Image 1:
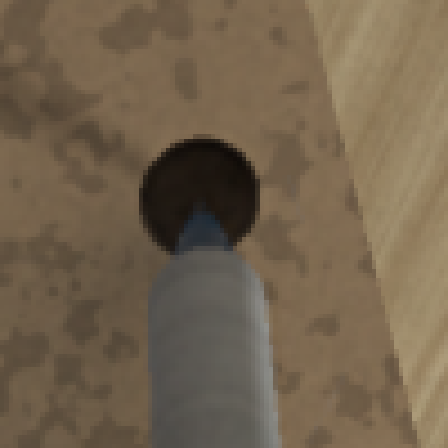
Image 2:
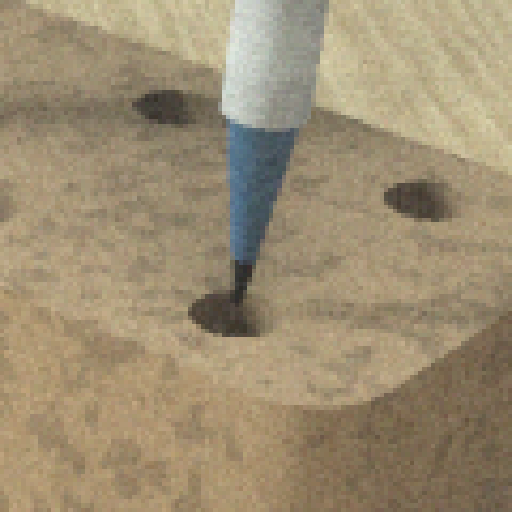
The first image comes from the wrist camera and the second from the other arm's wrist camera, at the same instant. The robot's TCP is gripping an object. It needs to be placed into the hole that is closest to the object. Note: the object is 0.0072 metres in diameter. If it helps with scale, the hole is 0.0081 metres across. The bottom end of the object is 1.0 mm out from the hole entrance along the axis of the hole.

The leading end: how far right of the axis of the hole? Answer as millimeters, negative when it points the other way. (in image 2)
0

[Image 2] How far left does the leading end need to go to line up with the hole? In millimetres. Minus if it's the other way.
0

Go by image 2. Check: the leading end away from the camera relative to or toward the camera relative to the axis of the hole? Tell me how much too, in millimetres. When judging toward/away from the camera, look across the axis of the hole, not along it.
0 mm

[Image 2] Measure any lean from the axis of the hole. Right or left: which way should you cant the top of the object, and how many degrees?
Left, 3 degrees

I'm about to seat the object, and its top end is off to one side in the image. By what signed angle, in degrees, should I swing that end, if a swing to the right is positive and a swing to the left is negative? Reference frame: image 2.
-3°
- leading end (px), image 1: (200, 205)
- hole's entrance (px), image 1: (199, 199)
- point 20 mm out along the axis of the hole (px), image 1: (228, 321)
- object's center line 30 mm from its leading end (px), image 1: (211, 397)
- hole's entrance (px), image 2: (236, 314)
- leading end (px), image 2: (237, 303)
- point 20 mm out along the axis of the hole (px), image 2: (256, 86)
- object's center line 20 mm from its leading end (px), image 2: (271, 71)
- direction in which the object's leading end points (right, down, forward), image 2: [-0.09, 0.79, 0.60]
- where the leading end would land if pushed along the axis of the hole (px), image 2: (236, 314)
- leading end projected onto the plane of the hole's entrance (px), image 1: (198, 199)
